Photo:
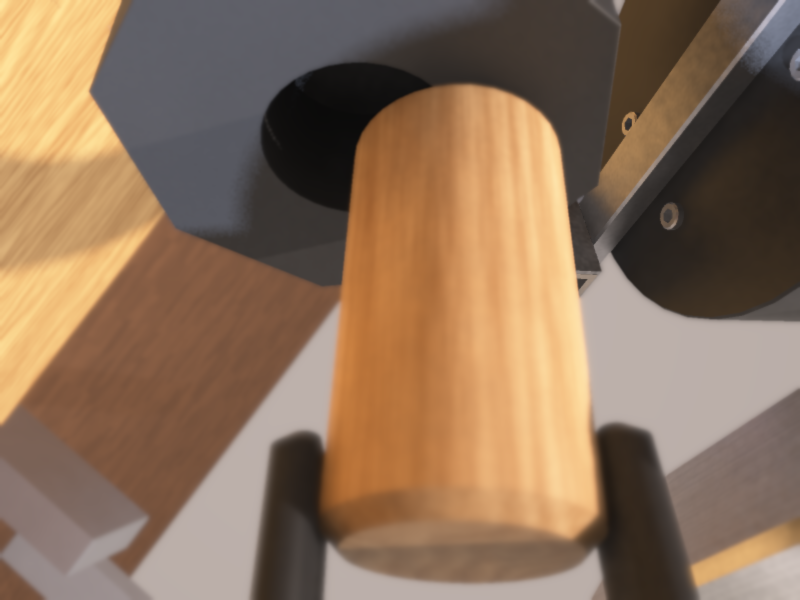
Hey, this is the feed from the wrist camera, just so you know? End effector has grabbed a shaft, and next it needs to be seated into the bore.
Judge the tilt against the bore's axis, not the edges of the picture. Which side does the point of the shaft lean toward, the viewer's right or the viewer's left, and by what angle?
The viewer's right, 2.9°

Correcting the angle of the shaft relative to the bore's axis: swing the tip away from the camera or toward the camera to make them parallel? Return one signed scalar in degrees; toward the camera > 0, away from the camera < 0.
0.0

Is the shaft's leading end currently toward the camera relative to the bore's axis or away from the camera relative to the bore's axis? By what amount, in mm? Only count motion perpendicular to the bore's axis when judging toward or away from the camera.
Away, 0.7 mm

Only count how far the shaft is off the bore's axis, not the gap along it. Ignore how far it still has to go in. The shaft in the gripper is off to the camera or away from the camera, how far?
Away from the camera, 0.7 mm.

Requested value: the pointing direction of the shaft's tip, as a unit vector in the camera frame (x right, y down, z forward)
[0.04, -0.83, 0.56]

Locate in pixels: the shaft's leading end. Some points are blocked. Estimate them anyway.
(456, 156)

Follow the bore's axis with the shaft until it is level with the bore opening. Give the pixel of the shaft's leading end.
(455, 147)

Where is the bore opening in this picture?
(361, 146)

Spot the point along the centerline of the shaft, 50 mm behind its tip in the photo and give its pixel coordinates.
(460, 547)

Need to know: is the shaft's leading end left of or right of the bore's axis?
Right

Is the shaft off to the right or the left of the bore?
It's off to the right.

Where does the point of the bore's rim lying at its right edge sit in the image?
(462, 143)

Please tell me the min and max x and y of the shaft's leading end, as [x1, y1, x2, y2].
[372, 88, 542, 212]

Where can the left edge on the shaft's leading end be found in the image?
(372, 155)
